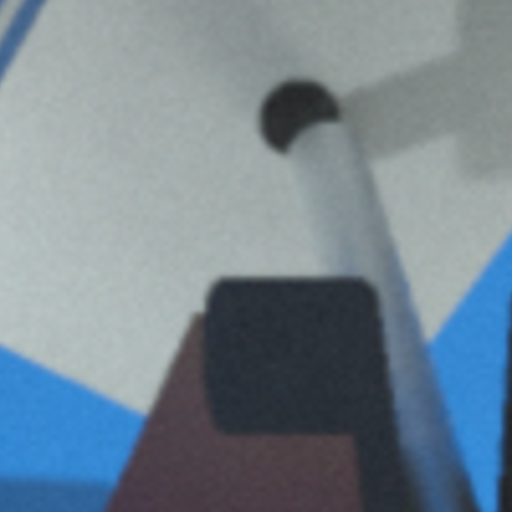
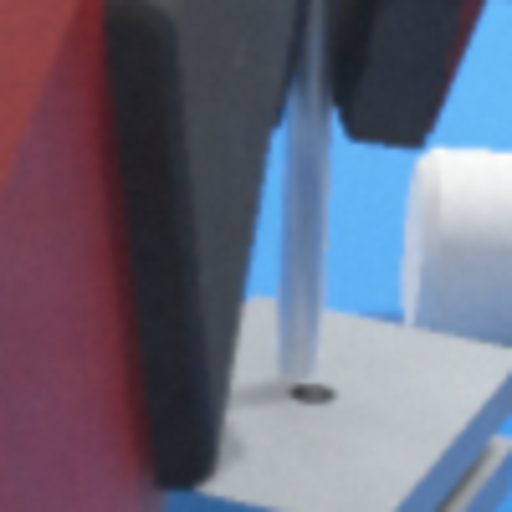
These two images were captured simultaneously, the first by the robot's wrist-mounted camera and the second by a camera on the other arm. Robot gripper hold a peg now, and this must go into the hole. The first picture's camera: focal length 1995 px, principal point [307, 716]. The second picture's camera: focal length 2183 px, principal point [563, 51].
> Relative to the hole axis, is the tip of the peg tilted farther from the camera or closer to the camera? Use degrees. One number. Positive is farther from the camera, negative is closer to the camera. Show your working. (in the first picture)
If it were straight, the peg would be seen about 26° from end-on
It's seen about 32° from end-on
Its back end leans 32 - 26 = 6° farther from the camera, so its tip points closer to the camera
=> -6
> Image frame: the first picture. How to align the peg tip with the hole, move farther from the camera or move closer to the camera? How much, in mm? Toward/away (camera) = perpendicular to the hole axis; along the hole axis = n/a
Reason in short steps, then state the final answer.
The first picture: tip at [326, 158], hole at [299, 118]
The second picture: tip at [297, 371], hole at [312, 393]
Let g be the gap along the axis, d the offset away from the first picture's camera, and s the offset to the right in the first picture
s ≈ 0.8 mm
In the first picture it looks 2.8 mm out along the axis: 0.42 g + 0.91 d - 0.01 s = 2.8
In the second picture it looks 2.3 mm out along the axis: 0.91 g + 0.35 d - 0.21 s = 2.3
Solving: g = 1.9 mm, d = 2.2 mm
=> Closer, 2.2 mm
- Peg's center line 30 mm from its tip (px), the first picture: [413, 455]
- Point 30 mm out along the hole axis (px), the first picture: [377, 353]
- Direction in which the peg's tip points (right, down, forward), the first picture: [-0.15, -0.72, 0.68]
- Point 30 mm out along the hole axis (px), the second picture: [335, 131]
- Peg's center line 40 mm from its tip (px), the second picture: [314, 8]
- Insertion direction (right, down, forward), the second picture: [-0.11, 0.96, 0.25]
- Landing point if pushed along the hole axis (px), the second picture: [295, 386]
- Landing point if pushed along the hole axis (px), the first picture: [322, 145]
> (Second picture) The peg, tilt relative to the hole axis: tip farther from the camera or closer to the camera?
Closer
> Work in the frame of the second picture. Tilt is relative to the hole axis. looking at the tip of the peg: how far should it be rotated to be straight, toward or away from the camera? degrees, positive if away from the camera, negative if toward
+6°
